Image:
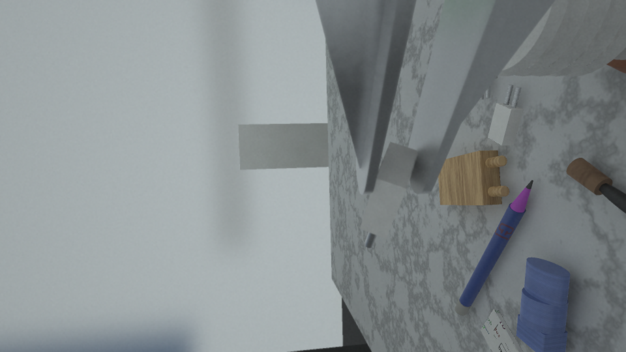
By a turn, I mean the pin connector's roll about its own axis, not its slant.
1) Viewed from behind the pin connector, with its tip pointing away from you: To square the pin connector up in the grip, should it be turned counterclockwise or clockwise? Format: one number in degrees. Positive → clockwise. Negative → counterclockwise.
-24
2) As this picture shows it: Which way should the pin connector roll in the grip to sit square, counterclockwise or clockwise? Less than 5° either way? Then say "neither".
counterclockwise
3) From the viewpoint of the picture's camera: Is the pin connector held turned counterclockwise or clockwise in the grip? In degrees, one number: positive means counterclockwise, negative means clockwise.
-24
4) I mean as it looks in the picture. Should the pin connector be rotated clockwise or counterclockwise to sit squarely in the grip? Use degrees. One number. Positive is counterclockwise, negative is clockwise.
+24
